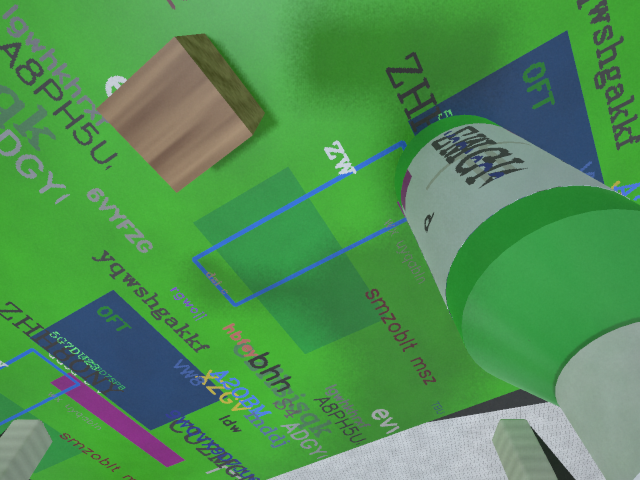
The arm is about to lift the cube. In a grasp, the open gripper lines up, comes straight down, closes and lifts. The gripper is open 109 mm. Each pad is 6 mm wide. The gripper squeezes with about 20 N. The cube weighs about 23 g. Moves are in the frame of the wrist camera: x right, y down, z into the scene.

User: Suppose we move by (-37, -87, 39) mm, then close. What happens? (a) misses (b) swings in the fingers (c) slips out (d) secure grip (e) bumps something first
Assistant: d

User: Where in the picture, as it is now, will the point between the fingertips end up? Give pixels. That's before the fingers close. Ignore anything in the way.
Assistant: (181, 122)

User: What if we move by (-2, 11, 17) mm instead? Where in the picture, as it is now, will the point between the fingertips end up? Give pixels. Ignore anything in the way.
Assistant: (274, 437)

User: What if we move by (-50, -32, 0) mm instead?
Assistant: (70, 298)
